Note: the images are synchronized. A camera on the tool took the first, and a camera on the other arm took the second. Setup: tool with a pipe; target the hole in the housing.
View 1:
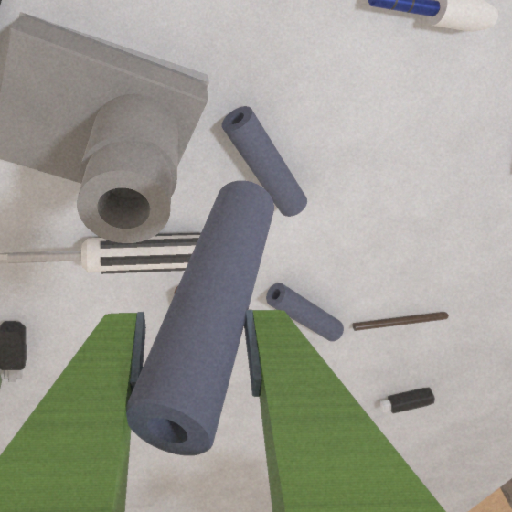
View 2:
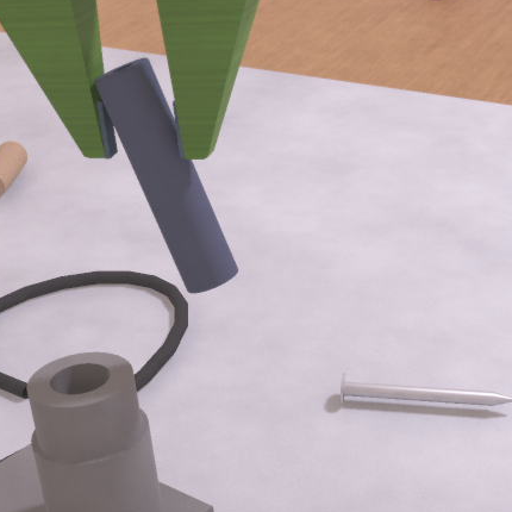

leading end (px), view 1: [245, 205]
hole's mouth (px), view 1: [123, 209]
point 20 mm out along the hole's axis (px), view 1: [117, 250]
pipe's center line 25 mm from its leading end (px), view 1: [223, 268]
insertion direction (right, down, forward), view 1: [-0.02, -0.60, 0.80]
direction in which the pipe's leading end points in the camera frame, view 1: [0.28, -0.56, 0.78]
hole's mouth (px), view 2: [80, 378]
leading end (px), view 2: [212, 279]
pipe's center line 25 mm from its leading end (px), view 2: [178, 201]
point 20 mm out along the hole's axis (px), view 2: [68, 318]
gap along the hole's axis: 24.1 mm
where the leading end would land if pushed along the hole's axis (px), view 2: [222, 353]
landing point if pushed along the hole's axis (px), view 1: [237, 156]
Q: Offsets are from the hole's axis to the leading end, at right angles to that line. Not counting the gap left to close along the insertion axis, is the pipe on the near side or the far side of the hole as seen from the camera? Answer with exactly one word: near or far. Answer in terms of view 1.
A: near
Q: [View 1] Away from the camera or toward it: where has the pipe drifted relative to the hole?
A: Toward it
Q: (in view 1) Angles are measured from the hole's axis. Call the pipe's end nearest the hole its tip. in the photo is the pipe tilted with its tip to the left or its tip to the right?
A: right
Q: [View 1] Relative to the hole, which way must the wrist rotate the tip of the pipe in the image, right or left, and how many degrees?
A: Left, 17.3 degrees
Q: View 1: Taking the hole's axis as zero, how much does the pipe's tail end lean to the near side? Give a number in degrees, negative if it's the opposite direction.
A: 0.2
